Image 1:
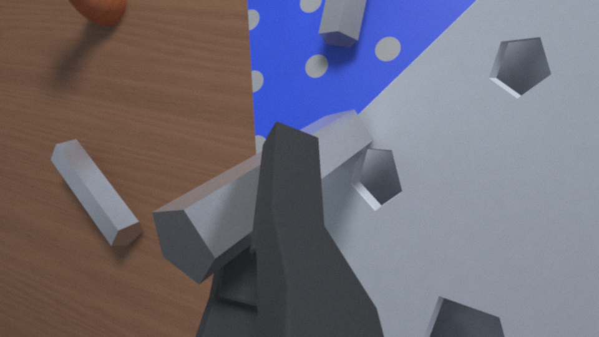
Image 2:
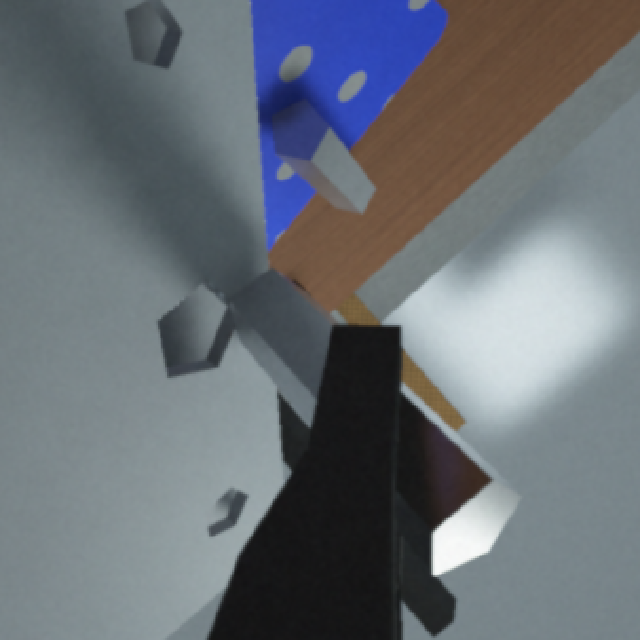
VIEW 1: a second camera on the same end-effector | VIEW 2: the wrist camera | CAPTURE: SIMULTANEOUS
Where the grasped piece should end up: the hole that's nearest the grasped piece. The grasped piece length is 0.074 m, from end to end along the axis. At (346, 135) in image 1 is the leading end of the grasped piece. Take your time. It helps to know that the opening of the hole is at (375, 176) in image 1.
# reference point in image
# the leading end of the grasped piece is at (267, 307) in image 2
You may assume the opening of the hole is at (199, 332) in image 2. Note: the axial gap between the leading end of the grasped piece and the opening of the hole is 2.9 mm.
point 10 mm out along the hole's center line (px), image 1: (354, 181)
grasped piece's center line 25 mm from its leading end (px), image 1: (306, 162)
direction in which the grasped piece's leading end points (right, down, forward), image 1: [0.56, -0.38, 0.73]
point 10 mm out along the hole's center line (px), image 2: (232, 349)
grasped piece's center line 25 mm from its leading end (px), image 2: (321, 365)
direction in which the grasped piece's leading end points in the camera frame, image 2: [-0.58, -0.55, 0.60]
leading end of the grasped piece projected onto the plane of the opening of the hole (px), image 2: (258, 303)
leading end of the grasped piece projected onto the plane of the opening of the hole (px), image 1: (352, 134)
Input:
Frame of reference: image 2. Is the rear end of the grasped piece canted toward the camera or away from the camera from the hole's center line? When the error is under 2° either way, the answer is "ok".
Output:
toward
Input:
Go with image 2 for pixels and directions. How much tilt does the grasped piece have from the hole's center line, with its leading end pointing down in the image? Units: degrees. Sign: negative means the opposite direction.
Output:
-14
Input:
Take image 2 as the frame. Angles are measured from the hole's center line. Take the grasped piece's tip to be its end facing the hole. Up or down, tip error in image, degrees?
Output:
Up 14°
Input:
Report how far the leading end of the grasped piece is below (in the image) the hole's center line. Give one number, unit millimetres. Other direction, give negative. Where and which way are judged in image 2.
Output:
-11.5
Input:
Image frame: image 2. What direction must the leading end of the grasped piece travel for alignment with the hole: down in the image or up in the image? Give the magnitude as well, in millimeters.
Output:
11.5 mm down
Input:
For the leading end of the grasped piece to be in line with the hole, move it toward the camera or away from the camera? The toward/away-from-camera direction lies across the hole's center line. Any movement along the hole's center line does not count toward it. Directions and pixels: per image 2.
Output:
toward
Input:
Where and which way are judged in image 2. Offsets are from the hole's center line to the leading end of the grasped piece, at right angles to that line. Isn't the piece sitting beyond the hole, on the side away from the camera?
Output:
Yes
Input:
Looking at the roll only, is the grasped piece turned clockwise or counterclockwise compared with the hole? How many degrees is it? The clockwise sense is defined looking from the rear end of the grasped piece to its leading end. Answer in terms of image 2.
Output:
9° counterclockwise
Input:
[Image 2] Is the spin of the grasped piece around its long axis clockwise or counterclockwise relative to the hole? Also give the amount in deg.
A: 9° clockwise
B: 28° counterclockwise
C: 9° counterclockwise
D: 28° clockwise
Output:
C
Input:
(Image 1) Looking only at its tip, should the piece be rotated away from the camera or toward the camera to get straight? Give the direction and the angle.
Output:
Toward the camera, 10°
